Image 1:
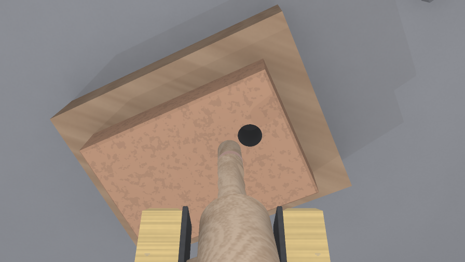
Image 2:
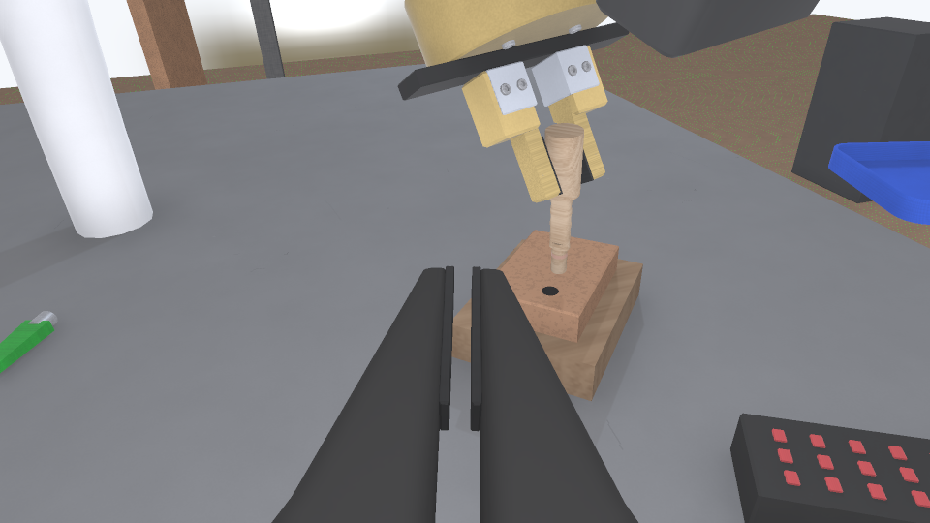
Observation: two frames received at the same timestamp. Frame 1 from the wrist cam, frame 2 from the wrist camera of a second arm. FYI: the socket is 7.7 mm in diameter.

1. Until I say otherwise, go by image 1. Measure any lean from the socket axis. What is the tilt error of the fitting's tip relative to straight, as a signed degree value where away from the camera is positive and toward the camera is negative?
+3°

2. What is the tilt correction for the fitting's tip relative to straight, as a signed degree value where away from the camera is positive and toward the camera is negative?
-3°

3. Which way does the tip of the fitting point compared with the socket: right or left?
Left

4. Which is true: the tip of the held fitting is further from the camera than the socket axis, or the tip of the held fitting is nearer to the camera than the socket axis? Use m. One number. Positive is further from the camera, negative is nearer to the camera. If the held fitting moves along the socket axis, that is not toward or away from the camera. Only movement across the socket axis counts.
0.0015

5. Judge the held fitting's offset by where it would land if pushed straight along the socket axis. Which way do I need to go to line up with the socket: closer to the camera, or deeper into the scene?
Closer to the camera.

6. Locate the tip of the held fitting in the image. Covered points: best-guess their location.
(229, 150)

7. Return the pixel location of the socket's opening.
(249, 135)

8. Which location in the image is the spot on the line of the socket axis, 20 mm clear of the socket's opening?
(250, 165)

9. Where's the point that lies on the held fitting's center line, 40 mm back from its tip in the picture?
(235, 226)

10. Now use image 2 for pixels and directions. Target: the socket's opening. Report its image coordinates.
(550, 290)

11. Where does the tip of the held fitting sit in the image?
(558, 269)

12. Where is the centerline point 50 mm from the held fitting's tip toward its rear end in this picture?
(562, 169)

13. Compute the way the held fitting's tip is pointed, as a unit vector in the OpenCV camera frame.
[0.06, 0.81, 0.58]

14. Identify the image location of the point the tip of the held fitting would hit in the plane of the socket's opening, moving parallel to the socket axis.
(557, 284)

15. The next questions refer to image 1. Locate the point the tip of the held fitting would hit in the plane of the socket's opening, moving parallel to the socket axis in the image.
(230, 139)

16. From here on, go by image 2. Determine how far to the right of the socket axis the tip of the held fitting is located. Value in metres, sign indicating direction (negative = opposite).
0.0033

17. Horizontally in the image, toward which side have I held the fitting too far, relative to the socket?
The right.
